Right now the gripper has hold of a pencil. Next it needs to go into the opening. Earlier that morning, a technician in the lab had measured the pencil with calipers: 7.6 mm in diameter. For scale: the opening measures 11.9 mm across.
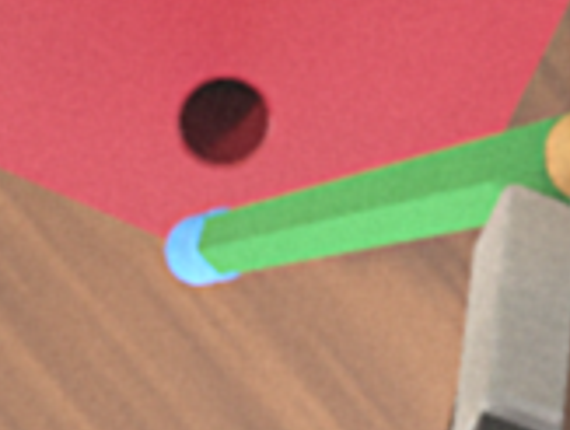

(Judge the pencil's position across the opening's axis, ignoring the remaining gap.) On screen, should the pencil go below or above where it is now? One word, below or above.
above
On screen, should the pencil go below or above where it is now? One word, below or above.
above
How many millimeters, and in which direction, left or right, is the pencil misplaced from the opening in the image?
3.6 mm, left
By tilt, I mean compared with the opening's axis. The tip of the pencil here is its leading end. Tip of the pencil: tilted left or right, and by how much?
Left by 18°
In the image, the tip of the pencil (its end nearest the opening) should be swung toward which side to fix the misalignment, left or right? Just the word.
right
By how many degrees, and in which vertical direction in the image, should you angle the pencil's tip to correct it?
20° up
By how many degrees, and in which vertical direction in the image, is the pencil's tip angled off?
20° down
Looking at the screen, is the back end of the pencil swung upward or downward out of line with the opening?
upward
